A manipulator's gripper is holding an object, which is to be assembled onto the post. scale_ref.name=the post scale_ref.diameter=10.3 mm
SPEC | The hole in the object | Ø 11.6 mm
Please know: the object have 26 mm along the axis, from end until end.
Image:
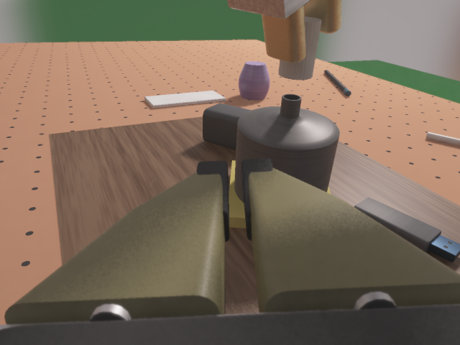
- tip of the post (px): [291, 97]
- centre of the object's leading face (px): [295, 74]
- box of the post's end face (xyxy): [281, 93, 301, 100]
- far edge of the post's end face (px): [292, 93]
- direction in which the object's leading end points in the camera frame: [-0.04, 0.85, 0.53]
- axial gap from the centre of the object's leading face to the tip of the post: 12 mm
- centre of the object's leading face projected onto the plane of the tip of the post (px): [292, 97]
